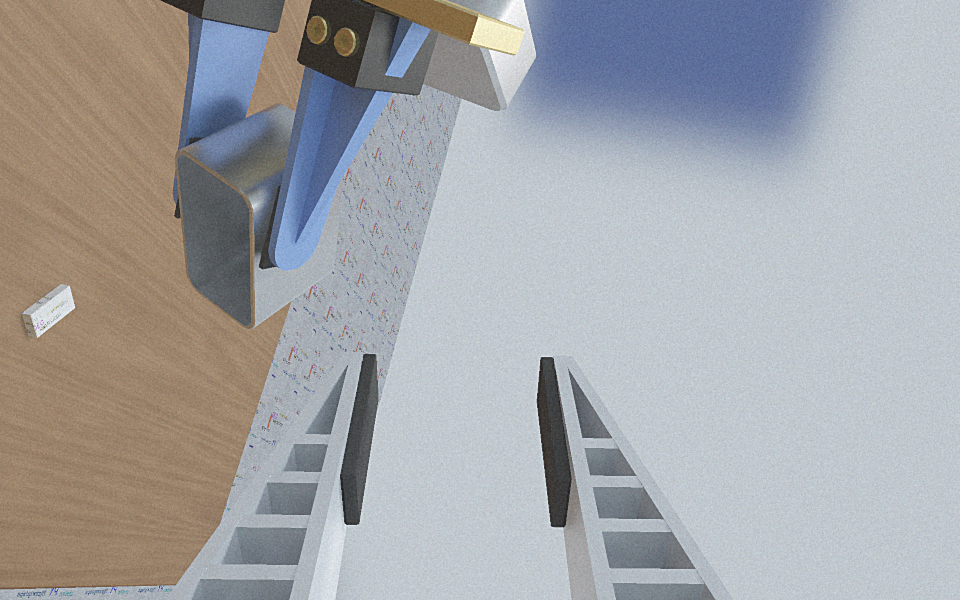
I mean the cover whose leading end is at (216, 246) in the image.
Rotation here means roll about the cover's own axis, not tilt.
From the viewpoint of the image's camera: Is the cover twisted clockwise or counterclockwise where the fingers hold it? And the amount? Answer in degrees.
clockwise, 8 degrees
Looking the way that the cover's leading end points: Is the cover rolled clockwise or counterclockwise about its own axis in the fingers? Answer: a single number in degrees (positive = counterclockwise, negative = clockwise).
+8
